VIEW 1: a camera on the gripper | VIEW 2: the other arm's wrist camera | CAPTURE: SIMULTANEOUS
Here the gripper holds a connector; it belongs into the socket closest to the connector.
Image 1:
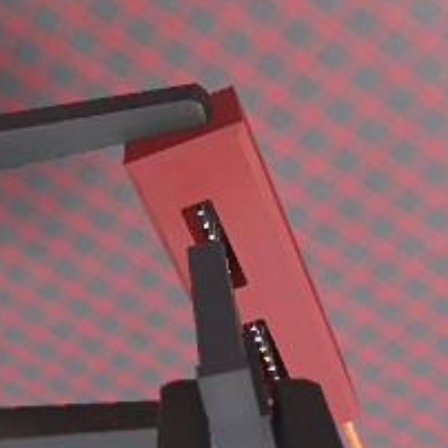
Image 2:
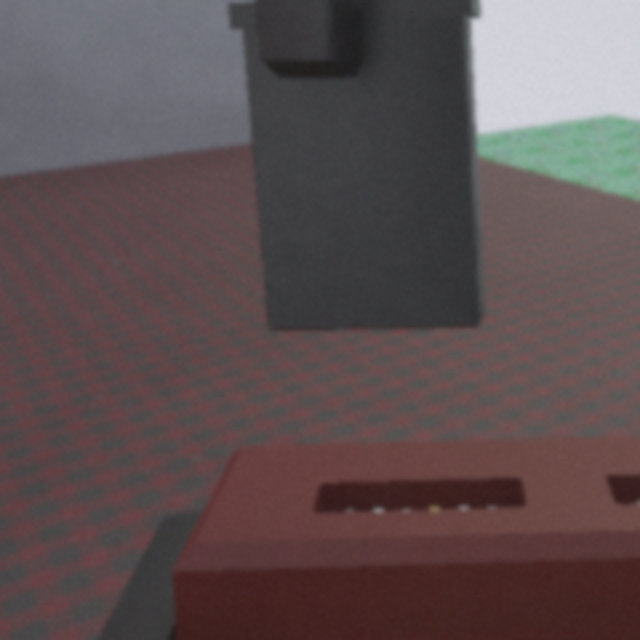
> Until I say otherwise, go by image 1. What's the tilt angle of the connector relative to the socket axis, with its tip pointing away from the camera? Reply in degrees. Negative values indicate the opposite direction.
3

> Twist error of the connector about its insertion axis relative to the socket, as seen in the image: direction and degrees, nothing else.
clockwise 9°

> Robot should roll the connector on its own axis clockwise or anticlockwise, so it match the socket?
anticlockwise

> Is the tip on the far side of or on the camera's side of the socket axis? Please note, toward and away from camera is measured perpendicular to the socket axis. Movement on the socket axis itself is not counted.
camera's side

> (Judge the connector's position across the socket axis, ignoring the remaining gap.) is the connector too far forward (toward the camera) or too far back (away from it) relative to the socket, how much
too far forward, 3.2 mm

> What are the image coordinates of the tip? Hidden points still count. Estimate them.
[216, 294]

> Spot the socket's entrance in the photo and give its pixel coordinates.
[215, 248]

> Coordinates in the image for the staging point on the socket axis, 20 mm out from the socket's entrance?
[226, 331]

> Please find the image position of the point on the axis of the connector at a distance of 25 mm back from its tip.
[238, 429]

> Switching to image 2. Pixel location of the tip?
[378, 321]

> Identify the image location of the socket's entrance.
[420, 494]

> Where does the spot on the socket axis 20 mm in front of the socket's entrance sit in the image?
[415, 273]

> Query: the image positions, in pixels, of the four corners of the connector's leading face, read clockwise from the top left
[266, 331], [286, 315], [486, 311], [480, 329]

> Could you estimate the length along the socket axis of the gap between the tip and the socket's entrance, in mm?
15.8 mm

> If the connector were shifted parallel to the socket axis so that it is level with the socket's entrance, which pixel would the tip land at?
[383, 494]

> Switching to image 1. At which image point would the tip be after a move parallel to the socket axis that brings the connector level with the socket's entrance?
[208, 232]

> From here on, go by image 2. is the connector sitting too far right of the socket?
no

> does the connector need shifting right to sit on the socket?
yes
